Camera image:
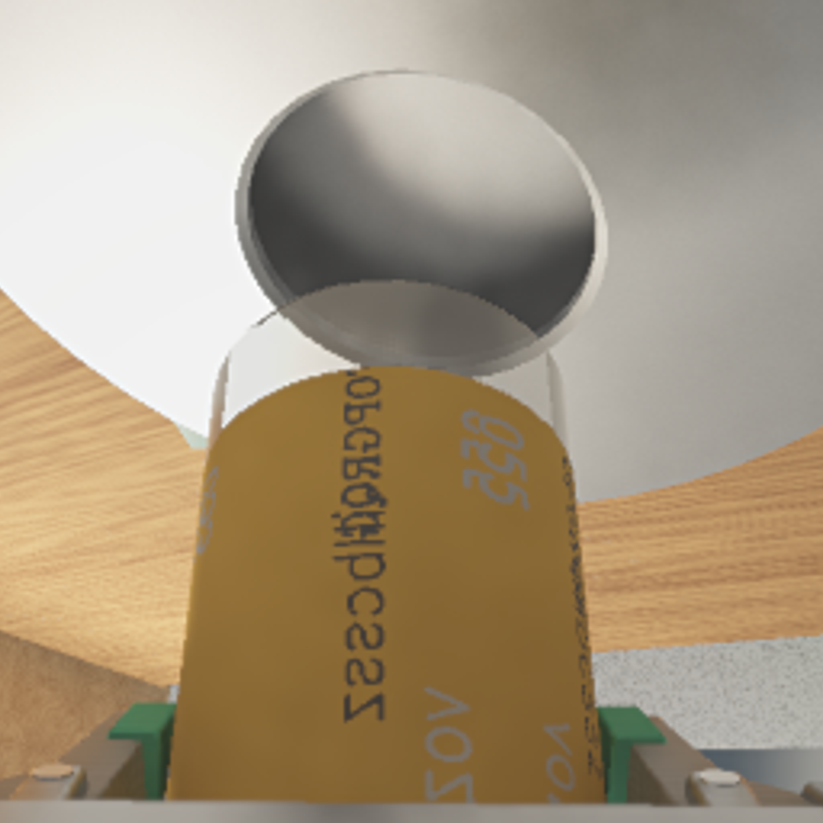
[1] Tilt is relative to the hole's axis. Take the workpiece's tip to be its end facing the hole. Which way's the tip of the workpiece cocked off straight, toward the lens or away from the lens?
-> Away
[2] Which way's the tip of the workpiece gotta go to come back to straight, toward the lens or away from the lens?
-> Toward
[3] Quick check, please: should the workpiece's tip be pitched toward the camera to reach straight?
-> Yes
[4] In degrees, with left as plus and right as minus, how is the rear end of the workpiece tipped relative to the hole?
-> -8°
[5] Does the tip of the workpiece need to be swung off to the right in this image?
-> Yes.
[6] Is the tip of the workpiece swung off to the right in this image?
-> No.
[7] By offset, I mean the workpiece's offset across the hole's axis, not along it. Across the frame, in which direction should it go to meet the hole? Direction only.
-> left
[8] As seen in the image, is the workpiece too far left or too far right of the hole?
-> Too far right
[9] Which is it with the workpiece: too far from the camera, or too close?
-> Too far from the camera, 6.0 mm.
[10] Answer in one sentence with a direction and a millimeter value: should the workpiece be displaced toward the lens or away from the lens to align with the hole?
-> It should be displaced 6.0 mm toward the lens.
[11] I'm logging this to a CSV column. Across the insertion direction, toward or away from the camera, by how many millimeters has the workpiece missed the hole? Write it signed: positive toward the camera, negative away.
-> -6.0
